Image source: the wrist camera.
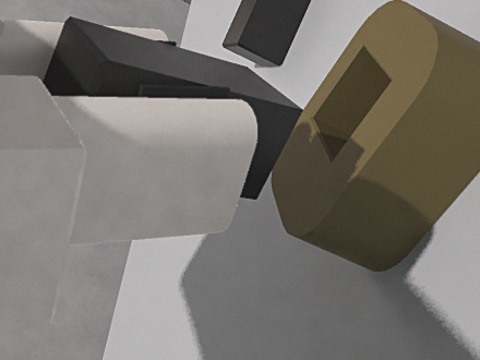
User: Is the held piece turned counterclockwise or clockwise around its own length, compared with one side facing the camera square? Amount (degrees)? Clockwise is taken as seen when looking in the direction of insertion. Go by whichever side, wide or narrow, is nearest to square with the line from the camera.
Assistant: 20.5° clockwise
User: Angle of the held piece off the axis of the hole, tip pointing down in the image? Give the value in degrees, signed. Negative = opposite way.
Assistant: -8.5
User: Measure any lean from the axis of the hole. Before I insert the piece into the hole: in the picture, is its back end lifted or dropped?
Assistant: Dropped
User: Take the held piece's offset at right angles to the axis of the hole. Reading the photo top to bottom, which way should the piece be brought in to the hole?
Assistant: Toward the top
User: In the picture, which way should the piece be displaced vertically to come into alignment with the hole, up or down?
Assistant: Up
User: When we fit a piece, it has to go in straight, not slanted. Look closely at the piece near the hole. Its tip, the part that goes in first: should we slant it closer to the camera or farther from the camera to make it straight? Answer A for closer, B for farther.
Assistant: A
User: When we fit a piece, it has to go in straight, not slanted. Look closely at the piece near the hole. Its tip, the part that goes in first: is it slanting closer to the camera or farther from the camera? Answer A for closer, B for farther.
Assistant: B
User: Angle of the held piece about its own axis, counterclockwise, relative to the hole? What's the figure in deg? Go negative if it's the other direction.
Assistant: 7.3
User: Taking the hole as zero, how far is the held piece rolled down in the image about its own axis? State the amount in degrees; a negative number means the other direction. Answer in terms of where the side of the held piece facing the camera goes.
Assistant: -7.3
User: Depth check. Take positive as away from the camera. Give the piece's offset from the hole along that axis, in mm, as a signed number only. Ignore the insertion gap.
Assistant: -13.9
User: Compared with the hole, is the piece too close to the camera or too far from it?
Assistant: Too close
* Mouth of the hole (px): (347, 100)
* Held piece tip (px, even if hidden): (255, 131)
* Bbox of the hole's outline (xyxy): [311, 44, 390, 159]
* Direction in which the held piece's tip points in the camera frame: [0.84, 0.17, 0.51]
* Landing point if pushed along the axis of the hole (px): (344, 173)
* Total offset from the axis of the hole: 19.9 mm
